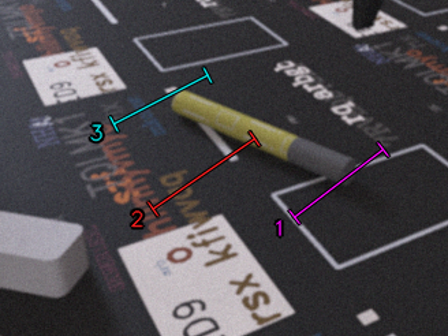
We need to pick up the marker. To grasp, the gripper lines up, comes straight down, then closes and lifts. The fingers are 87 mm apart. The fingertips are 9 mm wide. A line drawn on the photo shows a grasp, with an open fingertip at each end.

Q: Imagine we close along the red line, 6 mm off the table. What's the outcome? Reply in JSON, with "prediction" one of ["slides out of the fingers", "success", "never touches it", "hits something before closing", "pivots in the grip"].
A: {"prediction": "hits something before closing"}
